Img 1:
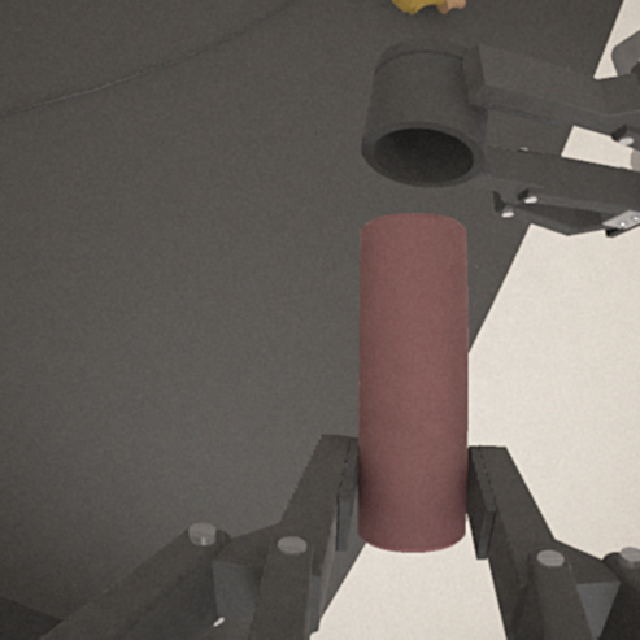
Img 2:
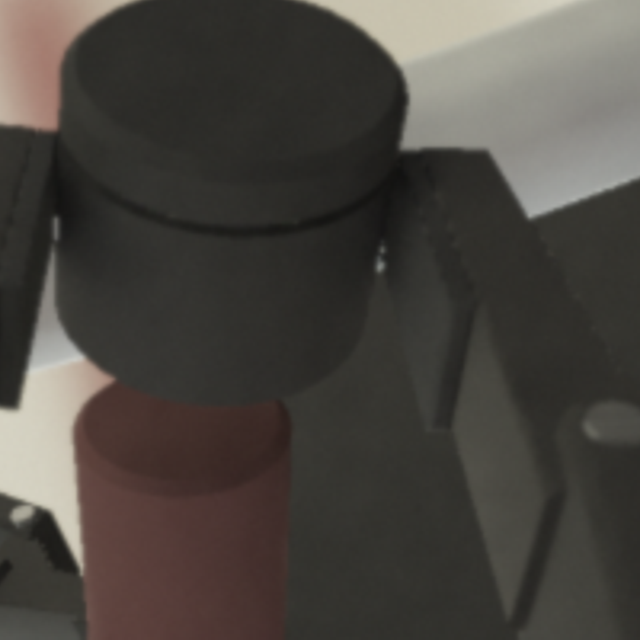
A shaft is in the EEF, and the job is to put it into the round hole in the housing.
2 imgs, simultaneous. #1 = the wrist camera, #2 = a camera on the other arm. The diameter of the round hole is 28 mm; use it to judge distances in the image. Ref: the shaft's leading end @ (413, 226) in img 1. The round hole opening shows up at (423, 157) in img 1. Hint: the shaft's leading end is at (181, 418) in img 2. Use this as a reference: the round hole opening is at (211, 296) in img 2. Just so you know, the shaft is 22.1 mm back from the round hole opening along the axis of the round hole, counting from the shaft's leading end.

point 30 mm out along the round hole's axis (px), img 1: (411, 258)
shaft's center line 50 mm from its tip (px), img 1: (413, 427)
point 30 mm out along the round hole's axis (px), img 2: (190, 467)
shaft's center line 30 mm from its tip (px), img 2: (185, 586)
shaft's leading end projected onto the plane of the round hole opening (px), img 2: (196, 287)
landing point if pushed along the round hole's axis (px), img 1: (421, 153)
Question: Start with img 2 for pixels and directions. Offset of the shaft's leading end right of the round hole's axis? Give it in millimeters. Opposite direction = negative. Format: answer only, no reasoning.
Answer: -2
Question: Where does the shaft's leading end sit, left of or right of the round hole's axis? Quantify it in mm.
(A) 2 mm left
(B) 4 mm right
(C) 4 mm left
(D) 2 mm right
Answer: A
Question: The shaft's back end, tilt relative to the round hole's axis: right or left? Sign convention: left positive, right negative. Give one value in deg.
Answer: -6
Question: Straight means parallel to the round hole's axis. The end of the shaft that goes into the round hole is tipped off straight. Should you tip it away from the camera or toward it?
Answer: toward
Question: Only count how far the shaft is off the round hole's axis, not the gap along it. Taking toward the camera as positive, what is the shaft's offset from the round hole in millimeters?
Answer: -1 mm
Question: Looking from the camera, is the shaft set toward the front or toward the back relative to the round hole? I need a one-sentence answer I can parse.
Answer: It is set toward the back.
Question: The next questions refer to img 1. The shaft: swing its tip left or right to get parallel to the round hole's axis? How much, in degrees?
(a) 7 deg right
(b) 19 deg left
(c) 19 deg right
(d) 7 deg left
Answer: a
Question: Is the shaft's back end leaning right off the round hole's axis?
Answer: yes
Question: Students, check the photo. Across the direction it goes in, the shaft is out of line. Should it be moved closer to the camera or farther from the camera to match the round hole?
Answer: Farther
